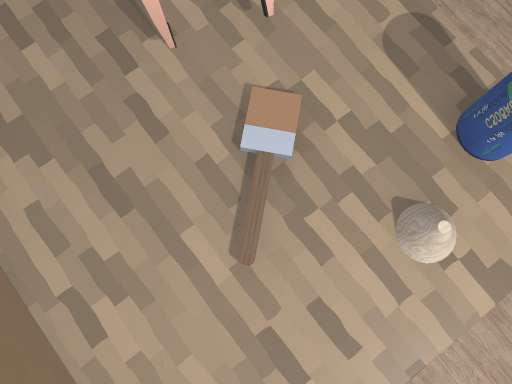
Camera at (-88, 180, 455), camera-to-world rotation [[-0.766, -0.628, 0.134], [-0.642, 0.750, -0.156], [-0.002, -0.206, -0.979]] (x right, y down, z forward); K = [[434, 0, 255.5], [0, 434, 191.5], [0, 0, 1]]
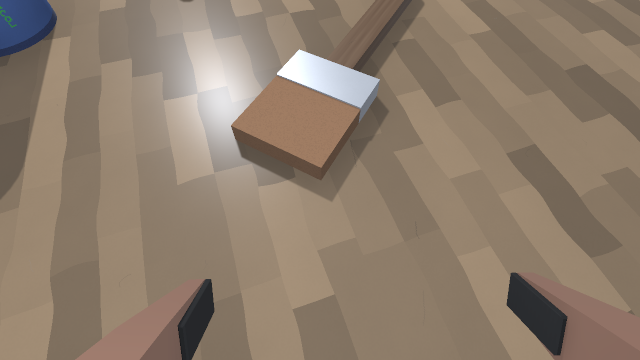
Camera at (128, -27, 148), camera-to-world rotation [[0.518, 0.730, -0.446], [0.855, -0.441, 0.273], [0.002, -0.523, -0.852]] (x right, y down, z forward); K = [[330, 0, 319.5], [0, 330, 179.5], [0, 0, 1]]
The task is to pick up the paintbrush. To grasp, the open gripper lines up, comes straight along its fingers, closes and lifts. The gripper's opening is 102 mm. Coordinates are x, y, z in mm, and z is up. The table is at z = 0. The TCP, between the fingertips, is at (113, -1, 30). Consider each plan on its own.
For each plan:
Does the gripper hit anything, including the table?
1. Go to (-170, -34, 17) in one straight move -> Yes.
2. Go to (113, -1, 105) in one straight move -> No.
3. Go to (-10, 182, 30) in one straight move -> No.
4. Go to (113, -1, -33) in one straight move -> Yes.
